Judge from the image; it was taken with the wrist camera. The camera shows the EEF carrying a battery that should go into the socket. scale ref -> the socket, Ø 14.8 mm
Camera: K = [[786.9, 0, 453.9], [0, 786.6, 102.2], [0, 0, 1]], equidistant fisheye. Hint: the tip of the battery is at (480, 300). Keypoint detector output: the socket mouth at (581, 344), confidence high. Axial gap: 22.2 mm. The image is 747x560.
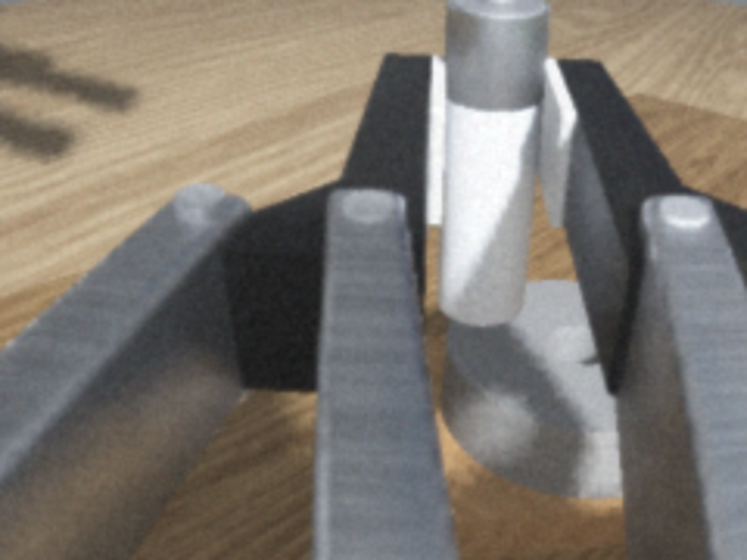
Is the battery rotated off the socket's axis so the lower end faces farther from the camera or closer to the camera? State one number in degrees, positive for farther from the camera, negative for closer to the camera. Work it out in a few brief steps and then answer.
Lower end at (480, 300)
30 mm back along its center line: (491, 134)
If it were straight, that would be at (500, 125)
The difference has a component of 8.4 px closer to the camera
At about 2.06 px/mm, that's 8.4 / 2.06 = 4.1 mm
Its top leans asin(4.1 / 30) = 8° that way, so its lower end points farther from the camera
So: +8
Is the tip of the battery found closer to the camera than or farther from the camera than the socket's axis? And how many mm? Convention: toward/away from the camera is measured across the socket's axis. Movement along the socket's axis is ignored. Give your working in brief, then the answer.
Lower end at (480, 300), socket at (581, 344)
Gap along the axis ≈ 22.2 mm
Pushed straight in, it lands at (467, 407)
Its miss has a component of 78.3 px closer to the camera
Scale that way ≈ 2.91 px/mm
Offset = 78.3 / 2.91 = 26.9 mm
So: Closer, 26.9 mm
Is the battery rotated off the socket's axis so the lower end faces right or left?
Right
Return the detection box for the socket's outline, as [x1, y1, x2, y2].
[545, 326, 616, 364]
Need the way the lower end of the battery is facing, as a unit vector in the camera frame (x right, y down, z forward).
[-0.04, 0.92, 0.39]
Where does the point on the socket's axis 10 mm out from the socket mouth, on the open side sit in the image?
(589, 303)
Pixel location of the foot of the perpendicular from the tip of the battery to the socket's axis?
(598, 248)
